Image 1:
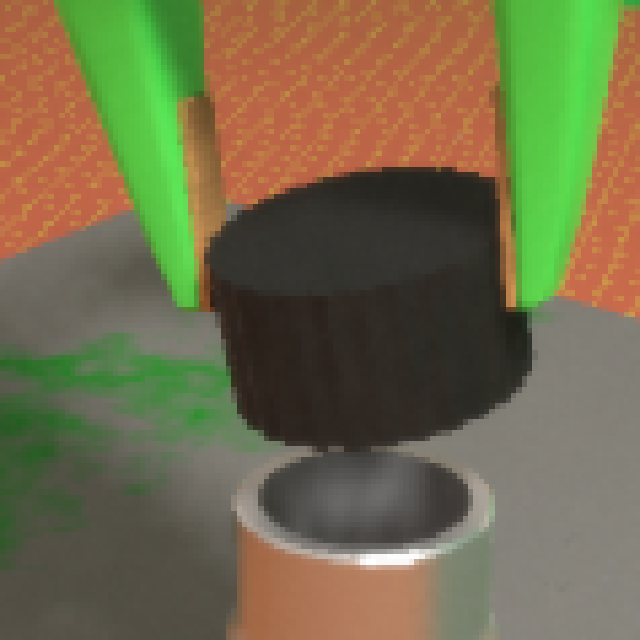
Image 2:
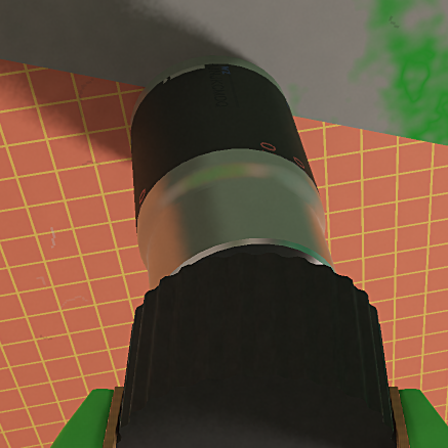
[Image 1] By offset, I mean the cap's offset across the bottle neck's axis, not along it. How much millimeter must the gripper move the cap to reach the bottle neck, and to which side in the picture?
2 mm to the left
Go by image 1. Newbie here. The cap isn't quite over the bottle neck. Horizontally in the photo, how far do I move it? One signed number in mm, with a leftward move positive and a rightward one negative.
+2 mm
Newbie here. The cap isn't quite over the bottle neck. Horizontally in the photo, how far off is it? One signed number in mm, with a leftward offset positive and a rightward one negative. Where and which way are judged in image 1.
-2 mm
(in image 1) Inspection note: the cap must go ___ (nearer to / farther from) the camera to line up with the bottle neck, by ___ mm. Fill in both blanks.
Nearer to, 9 mm
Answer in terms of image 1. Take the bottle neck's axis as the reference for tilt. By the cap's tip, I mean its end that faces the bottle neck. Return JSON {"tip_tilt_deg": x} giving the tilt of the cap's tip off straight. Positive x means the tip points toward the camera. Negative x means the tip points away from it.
{"tip_tilt_deg": -2}
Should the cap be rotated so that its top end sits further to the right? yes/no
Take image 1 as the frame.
yes
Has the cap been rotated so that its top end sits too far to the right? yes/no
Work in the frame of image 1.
no
